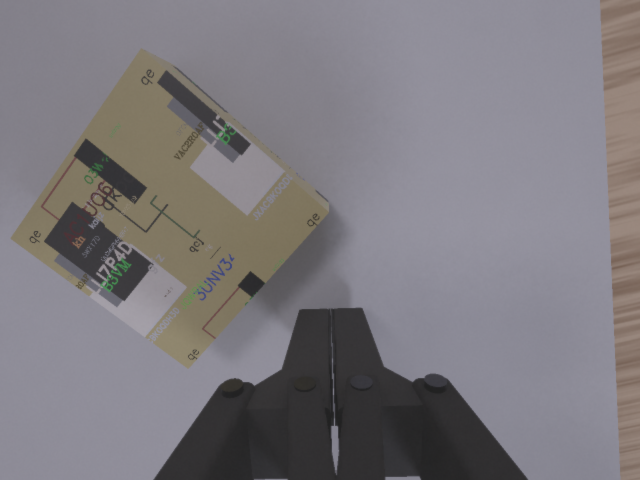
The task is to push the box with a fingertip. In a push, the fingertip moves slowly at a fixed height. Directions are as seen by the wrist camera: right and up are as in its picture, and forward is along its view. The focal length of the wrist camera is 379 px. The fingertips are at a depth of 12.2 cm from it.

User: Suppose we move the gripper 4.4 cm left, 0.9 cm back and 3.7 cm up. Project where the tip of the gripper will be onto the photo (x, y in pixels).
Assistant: (184, 216)

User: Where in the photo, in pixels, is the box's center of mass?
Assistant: (181, 218)

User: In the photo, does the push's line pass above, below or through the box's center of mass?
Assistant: Through it

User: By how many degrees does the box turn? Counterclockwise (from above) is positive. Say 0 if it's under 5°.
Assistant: 0
